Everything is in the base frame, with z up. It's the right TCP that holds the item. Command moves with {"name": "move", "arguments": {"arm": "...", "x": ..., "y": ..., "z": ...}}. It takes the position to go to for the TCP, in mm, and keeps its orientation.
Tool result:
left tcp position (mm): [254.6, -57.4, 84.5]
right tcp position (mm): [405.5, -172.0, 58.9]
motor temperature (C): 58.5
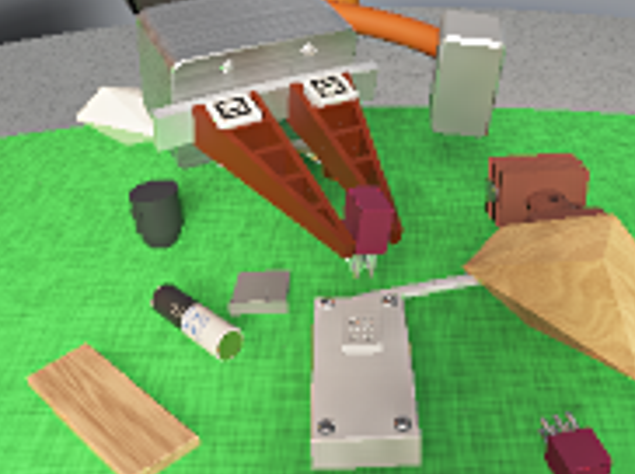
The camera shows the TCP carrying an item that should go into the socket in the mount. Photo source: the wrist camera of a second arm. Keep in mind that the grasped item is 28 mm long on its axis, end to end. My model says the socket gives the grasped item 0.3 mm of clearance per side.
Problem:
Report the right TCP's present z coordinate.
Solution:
58.9 mm
